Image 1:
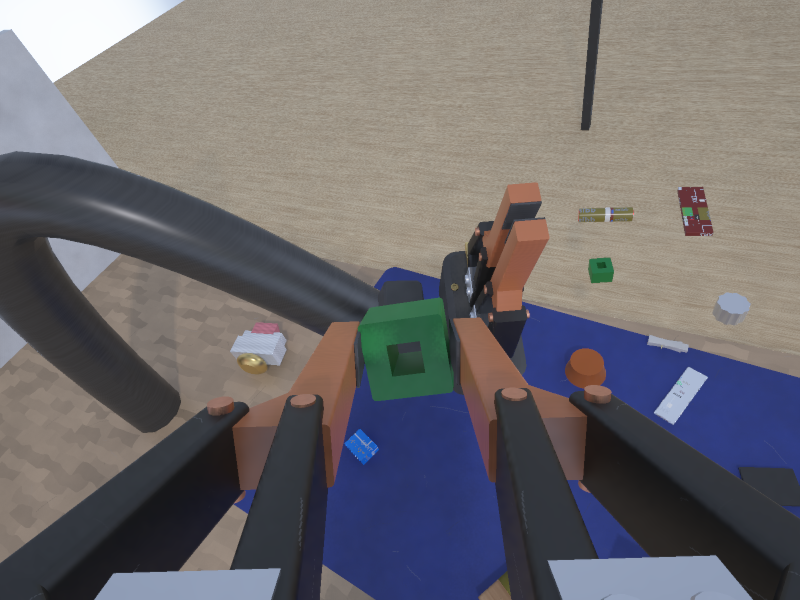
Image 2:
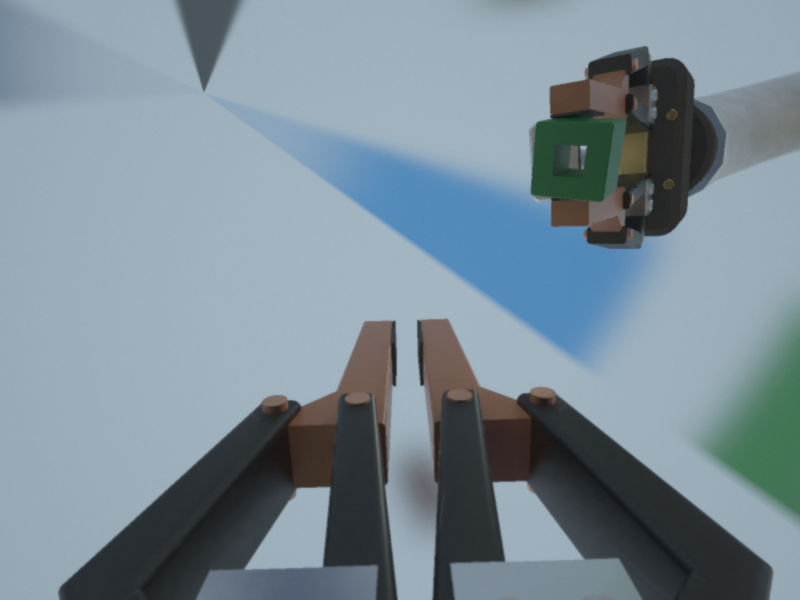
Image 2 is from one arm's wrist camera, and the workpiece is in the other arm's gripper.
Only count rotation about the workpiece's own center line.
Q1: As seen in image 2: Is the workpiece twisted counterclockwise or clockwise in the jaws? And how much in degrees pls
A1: 8° clockwise

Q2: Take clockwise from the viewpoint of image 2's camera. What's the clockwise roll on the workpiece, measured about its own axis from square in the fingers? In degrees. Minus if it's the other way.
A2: 8

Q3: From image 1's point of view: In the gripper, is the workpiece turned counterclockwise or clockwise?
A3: Counterclockwise
